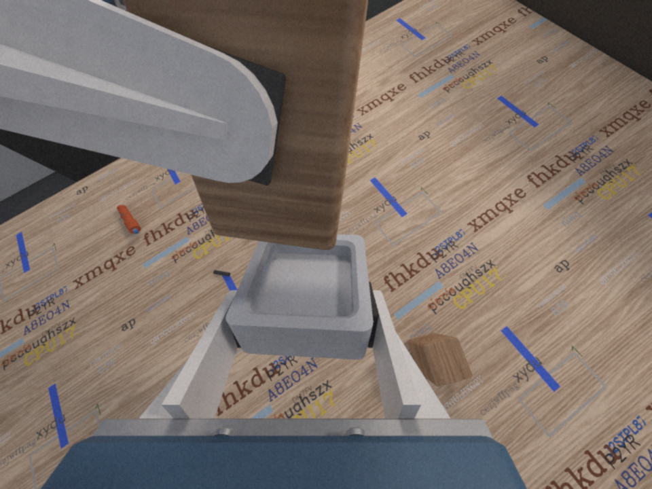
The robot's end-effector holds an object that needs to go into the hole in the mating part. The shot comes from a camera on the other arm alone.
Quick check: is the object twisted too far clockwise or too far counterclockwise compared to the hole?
clockwise
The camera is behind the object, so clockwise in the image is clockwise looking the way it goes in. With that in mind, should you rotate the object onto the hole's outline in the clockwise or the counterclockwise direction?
Rotate it in the counterclockwise direction.
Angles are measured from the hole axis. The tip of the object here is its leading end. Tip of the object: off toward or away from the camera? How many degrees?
Away, 4.4°
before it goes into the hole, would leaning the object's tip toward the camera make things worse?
no
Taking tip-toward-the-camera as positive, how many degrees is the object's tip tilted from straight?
-4.4 degrees
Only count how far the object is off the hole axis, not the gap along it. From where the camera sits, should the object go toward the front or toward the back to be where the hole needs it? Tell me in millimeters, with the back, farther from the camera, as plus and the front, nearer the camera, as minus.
-6.6 mm
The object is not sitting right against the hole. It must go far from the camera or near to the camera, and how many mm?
Near to the camera, by 6.6 mm.
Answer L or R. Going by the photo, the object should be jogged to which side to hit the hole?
R
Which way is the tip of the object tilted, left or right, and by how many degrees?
Left, 3.1 degrees
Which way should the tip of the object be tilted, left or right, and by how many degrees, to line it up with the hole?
Right, 3.1 degrees
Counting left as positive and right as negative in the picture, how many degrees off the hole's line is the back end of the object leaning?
-3.1°
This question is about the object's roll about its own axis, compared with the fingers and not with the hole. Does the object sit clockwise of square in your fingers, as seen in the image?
Yes
